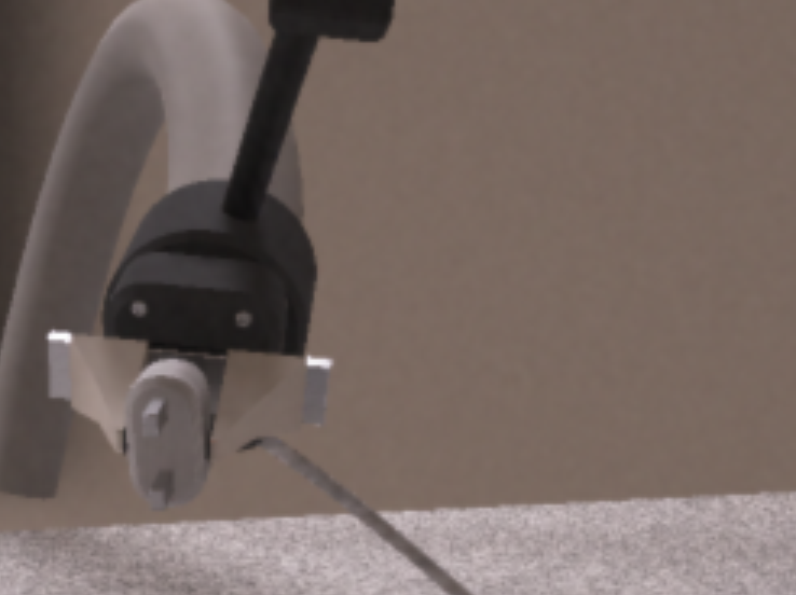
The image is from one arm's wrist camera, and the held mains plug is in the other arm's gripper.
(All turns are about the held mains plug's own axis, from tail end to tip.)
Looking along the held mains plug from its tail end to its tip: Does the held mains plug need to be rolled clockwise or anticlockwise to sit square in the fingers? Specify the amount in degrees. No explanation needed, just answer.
9° anticlockwise
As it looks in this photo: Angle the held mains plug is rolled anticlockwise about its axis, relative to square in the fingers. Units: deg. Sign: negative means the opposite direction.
9
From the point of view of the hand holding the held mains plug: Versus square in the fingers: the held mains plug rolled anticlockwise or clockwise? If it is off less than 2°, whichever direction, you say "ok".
Clockwise
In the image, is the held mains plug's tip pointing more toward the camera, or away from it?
Toward
